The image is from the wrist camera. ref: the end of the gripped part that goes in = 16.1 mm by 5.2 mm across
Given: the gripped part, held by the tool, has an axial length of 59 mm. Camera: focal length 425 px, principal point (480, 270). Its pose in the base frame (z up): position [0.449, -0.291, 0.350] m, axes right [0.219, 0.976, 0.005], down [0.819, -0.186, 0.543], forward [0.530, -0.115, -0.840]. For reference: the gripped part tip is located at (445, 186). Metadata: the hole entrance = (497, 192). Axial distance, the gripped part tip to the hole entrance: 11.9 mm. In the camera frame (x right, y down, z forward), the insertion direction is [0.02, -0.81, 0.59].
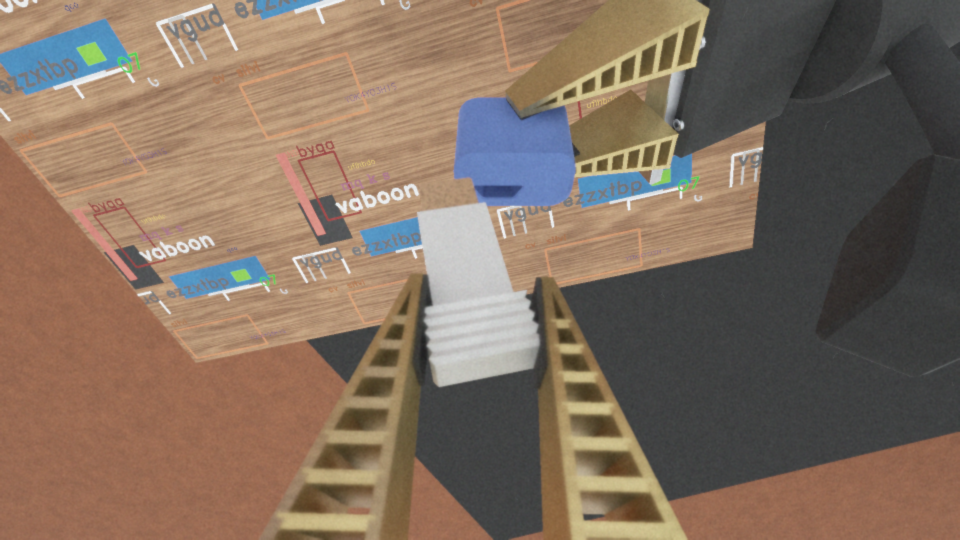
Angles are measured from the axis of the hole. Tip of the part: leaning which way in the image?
Left
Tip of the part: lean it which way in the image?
Right
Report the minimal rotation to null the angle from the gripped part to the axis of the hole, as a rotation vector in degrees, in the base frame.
[12, -2, -5]
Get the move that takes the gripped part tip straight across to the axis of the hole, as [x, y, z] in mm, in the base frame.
[15.8, 13.3, -4.4]
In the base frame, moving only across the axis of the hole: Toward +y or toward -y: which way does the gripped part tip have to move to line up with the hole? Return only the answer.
+y
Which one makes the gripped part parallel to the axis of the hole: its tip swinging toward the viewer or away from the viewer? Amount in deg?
Toward, 1 deg
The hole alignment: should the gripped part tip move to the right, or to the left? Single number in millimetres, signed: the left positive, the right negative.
-17.0
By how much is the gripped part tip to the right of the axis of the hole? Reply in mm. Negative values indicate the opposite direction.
-17.0
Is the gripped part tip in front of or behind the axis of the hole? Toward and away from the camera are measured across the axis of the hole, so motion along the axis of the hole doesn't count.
In front
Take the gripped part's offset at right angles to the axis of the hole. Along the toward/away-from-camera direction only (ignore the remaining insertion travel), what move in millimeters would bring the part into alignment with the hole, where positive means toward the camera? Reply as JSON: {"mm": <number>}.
{"mm": -12.5}
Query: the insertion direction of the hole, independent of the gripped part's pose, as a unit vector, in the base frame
[-0.35, 0.11, -0.93]
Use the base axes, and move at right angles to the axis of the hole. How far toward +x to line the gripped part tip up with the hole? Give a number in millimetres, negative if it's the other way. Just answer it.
+15.8
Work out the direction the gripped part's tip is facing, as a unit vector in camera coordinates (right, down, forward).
[-0.21, -0.79, 0.58]
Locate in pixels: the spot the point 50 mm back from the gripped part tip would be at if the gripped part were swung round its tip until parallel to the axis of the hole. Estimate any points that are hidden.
(429, 336)
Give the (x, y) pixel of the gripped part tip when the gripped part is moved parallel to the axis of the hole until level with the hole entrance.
(447, 160)
